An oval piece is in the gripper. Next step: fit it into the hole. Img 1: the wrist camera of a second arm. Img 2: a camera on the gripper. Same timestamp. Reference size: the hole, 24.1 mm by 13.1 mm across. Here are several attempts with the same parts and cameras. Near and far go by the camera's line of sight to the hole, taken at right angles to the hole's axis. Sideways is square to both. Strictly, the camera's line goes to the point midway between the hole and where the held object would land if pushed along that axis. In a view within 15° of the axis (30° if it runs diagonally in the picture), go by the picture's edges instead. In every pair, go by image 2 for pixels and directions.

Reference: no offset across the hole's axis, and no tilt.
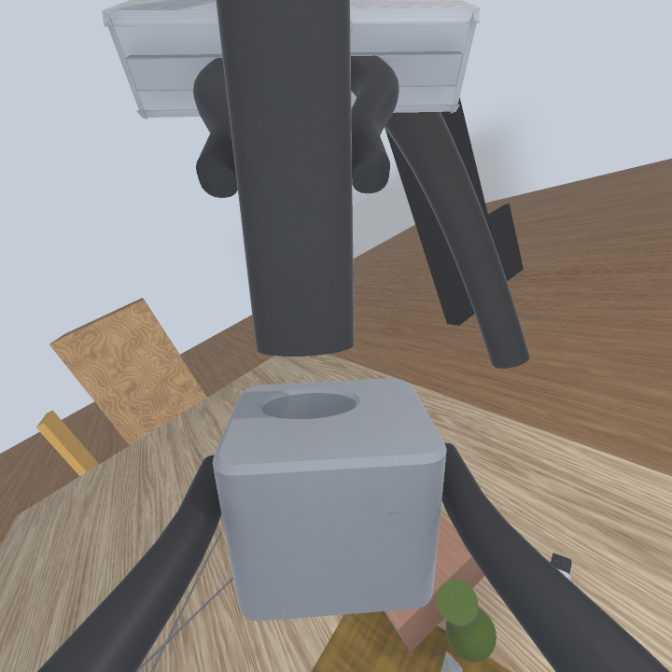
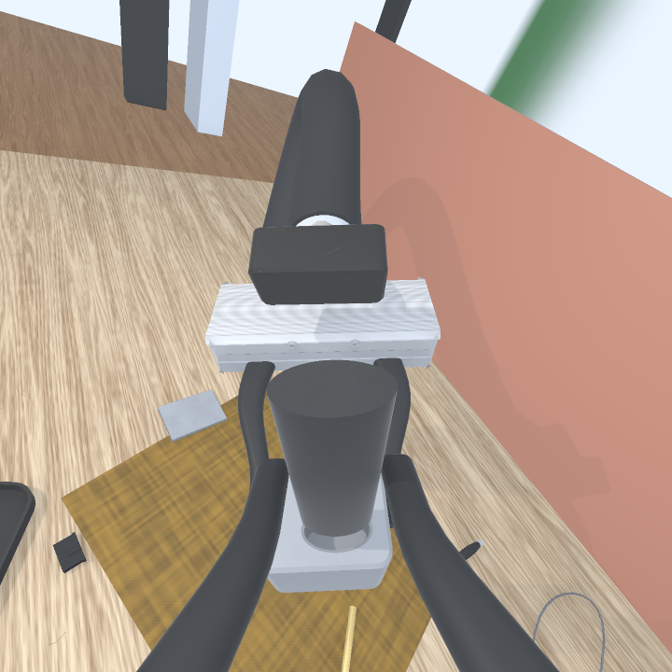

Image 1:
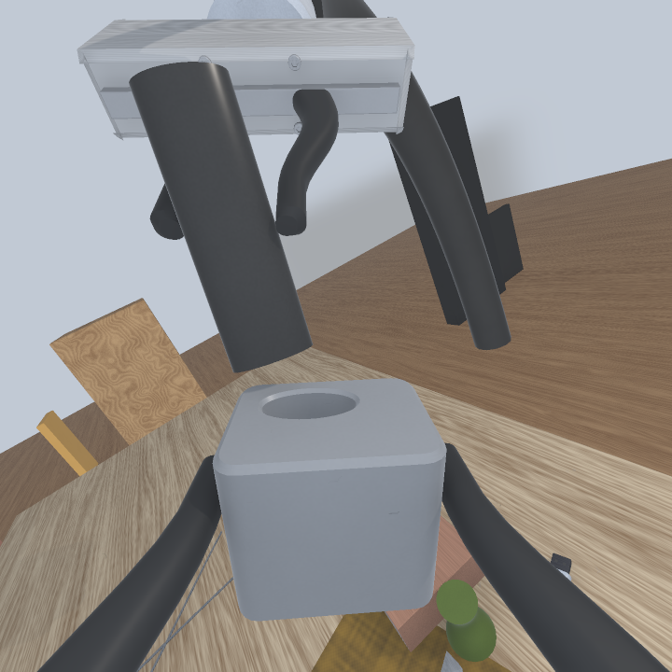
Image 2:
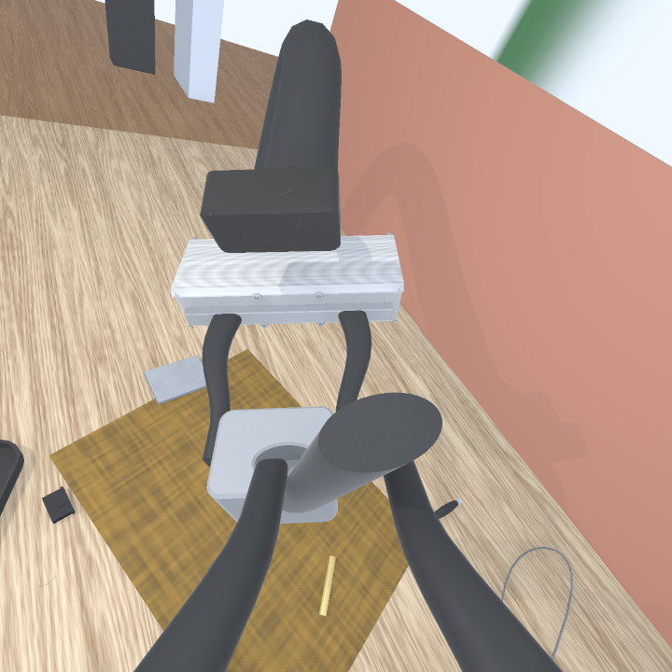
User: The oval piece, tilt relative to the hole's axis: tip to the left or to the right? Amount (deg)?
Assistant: 10.5 degrees left
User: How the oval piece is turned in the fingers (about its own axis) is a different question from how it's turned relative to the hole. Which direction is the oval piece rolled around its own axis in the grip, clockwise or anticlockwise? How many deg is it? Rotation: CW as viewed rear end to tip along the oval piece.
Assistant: 16.8 degrees anticlockwise
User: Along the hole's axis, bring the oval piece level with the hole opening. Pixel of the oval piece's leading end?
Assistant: (310, 496)
